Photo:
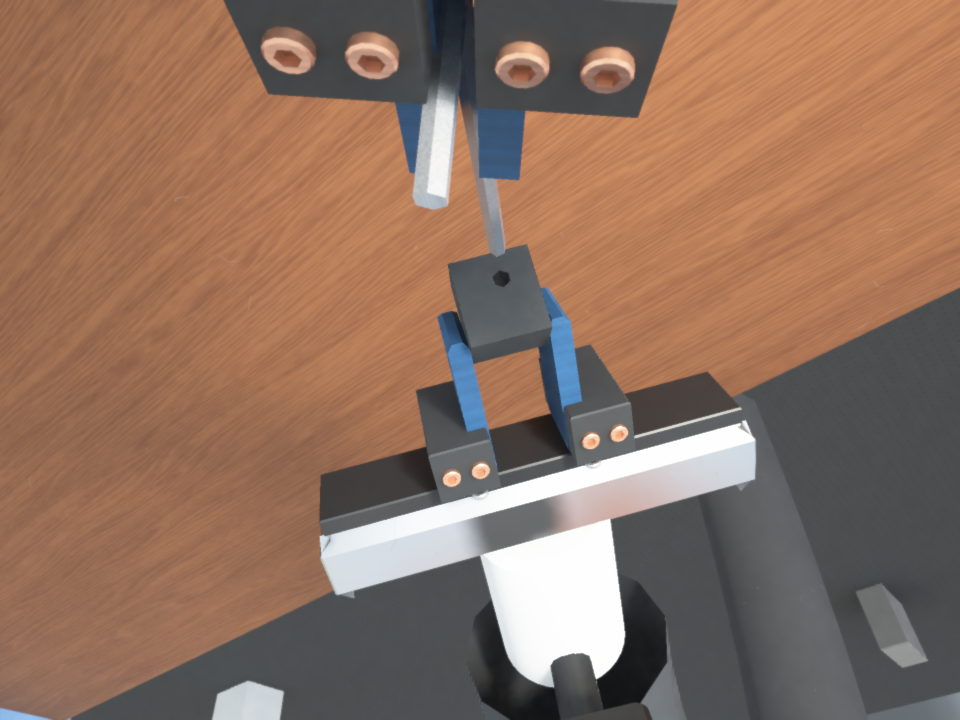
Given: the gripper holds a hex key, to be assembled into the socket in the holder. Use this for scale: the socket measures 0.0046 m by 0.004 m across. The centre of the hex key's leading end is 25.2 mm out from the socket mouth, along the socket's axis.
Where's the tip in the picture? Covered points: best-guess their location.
[497, 248]

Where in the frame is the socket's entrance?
[501, 278]

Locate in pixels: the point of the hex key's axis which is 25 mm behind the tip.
[488, 195]

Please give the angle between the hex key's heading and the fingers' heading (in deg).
5

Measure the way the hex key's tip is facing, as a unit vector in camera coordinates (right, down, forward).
[0.09, 0.24, 0.97]

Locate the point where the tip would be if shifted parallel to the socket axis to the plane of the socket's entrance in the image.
[496, 289]

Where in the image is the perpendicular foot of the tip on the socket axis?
[503, 235]

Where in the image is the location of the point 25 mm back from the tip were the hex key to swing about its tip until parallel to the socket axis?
[499, 192]

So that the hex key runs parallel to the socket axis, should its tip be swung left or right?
left

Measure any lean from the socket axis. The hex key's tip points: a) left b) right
b

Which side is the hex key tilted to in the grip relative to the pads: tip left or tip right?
right

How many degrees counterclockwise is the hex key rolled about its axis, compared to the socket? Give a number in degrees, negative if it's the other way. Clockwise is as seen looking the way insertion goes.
-20

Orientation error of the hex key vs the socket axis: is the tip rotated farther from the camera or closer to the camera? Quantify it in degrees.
1 deg farther

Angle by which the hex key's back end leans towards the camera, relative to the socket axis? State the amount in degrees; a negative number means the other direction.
1

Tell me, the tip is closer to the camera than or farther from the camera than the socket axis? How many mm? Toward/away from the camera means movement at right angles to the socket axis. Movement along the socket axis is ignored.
3.2 mm closer

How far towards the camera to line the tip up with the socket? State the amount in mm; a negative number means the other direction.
-3.2
